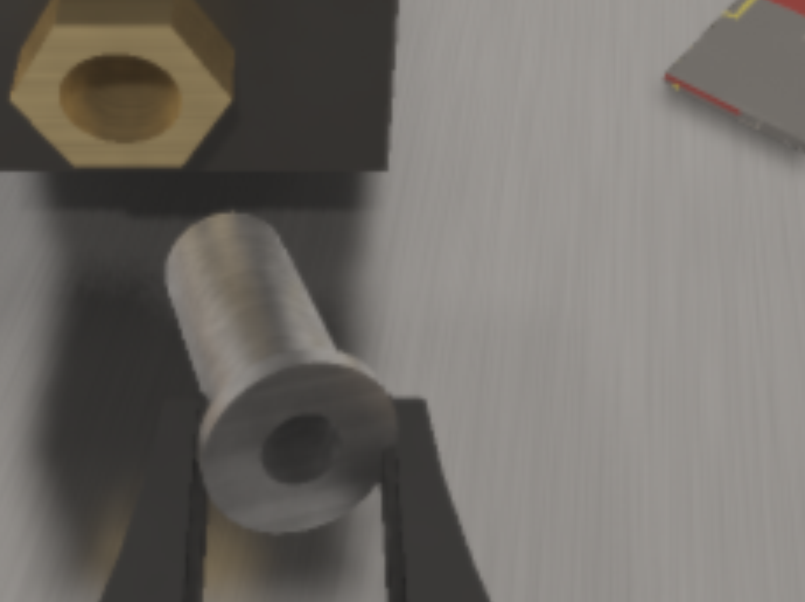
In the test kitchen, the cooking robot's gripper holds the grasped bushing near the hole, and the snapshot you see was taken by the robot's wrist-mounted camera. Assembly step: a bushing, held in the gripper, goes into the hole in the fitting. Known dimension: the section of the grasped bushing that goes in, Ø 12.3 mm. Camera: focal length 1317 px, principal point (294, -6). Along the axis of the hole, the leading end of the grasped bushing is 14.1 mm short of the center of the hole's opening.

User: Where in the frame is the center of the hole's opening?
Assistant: (120, 99)
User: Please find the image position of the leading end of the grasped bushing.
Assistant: (225, 266)
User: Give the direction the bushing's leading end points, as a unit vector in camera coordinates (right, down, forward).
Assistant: [-0.27, -0.33, 0.90]
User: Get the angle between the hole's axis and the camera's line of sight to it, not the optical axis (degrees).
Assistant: 44 degrees
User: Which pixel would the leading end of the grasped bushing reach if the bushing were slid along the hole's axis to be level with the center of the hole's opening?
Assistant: (230, 164)
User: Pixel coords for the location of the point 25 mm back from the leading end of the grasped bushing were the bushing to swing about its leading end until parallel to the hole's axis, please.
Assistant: (213, 495)
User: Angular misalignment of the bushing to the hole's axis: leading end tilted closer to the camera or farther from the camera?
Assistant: farther
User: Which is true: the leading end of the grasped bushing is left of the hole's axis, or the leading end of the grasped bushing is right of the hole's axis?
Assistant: right
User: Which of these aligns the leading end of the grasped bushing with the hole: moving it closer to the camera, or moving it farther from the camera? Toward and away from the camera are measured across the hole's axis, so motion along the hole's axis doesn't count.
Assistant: closer
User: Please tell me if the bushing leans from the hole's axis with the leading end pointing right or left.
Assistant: left
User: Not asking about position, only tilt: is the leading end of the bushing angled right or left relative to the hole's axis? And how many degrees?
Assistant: left, 13 degrees
